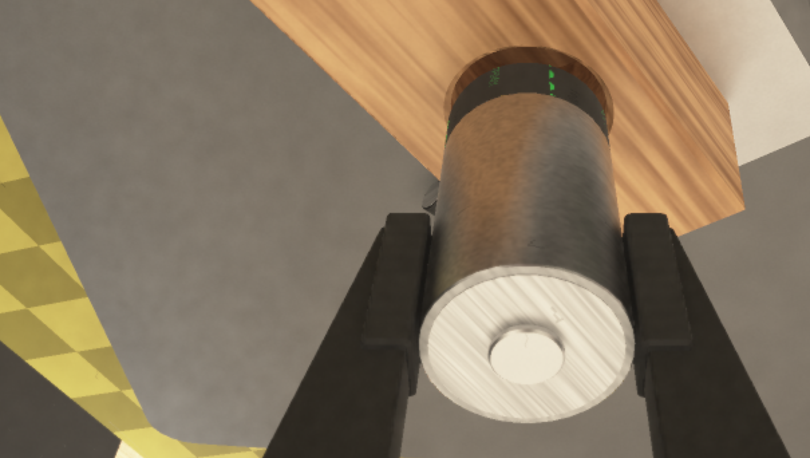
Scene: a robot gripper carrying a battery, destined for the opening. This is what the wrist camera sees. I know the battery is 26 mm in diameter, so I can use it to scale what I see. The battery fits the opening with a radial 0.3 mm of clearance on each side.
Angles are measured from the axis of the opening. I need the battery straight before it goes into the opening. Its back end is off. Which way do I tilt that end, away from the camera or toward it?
Away from the camera.
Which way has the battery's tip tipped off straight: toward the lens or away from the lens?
Away from the lens, by 11°.
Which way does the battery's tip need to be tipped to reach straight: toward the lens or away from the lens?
Toward the lens, by 11°.
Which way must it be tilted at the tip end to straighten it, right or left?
right
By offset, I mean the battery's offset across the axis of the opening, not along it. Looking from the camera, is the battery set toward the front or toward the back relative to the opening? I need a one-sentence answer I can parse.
It is set toward the front.
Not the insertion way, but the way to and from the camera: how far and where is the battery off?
1.8 mm too close to the camera
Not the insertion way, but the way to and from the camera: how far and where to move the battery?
1.8 mm farther from the camera
